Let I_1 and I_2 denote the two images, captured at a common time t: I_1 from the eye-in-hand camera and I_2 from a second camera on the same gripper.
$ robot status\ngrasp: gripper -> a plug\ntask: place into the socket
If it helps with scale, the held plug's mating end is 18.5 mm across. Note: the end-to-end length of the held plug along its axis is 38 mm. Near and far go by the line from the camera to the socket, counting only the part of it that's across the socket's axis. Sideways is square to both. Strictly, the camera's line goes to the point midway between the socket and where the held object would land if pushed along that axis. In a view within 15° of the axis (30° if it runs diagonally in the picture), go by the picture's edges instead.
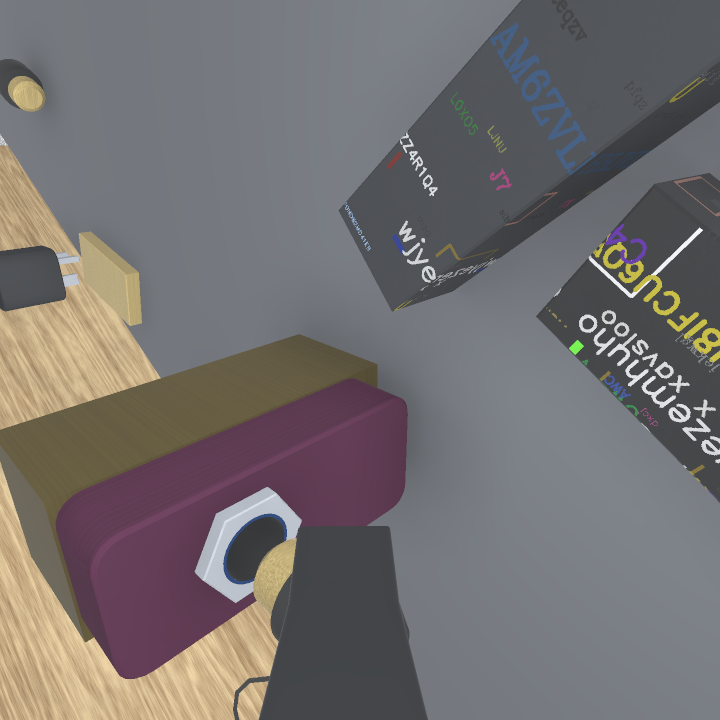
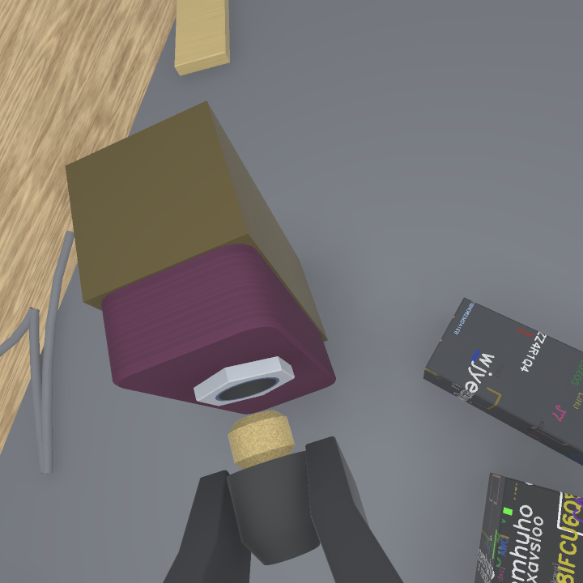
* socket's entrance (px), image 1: (256, 548)
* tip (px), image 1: (276, 566)
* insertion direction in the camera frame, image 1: [-0.71, -0.29, 0.64]
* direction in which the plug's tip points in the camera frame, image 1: [-0.71, -0.29, 0.64]
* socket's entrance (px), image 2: (247, 389)
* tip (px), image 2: (255, 417)
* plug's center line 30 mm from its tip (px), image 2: (283, 522)
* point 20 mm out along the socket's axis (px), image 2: (265, 454)
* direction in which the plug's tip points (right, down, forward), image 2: [-0.29, -0.88, 0.38]
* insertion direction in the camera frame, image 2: [-0.29, -0.88, 0.38]
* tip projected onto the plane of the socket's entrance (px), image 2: (247, 389)
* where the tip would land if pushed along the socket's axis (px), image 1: (256, 548)
